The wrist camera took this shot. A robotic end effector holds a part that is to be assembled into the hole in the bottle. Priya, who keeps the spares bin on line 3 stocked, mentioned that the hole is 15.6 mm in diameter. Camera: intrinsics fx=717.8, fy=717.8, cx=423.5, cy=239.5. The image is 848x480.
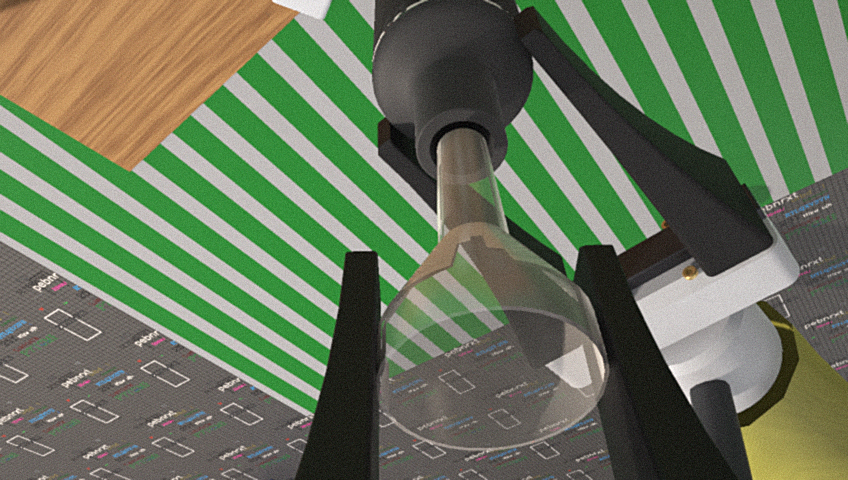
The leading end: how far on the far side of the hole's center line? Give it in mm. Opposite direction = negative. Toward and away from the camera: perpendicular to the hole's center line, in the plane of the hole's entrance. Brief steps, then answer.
Leading end at (462, 149), hole at (462, 148)
Gap along the axis ≈ 3.9 mm
Pushed straight in, it lands at (461, 140)
Its miss has a component of 8.6 px nearer to the camera
Scale that way ≈ 3.51 px/mm
Offset = 8.6 / 3.51 = 2.5 mm
Answer: -2.5
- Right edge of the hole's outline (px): (494, 144)
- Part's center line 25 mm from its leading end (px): (470, 218)
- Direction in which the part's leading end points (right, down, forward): [-0.03, -0.66, 0.75]
